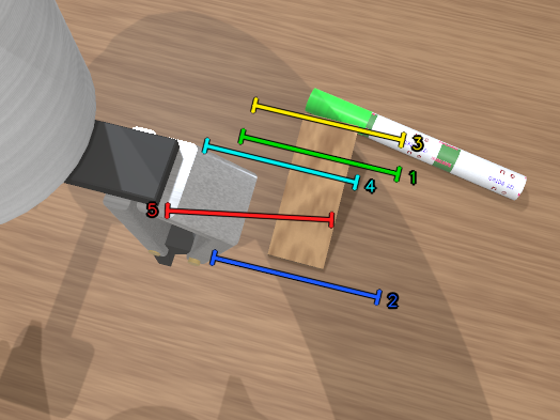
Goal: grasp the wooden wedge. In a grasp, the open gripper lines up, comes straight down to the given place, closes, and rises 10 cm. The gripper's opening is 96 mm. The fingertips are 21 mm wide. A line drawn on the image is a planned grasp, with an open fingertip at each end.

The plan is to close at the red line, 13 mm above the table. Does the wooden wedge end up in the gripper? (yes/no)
no
